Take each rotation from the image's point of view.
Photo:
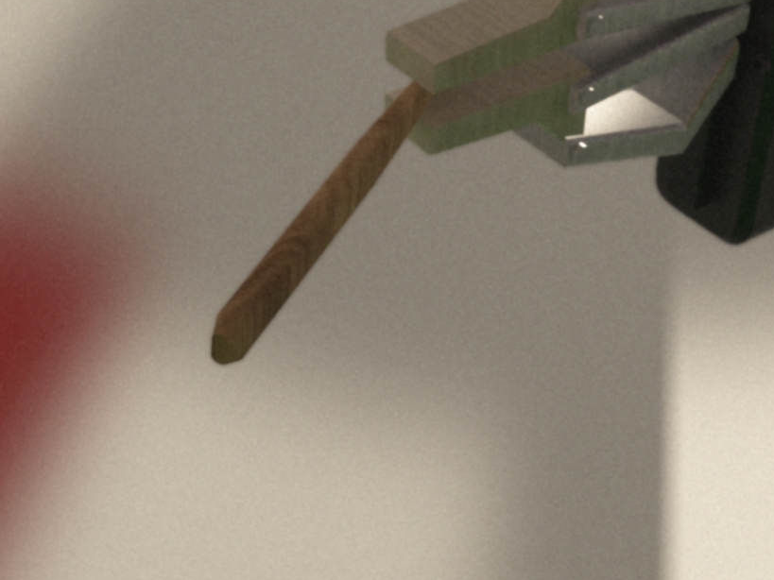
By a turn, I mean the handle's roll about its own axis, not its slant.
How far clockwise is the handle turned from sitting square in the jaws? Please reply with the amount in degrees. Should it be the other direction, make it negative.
5
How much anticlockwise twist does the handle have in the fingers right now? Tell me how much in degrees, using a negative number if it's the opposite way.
-5
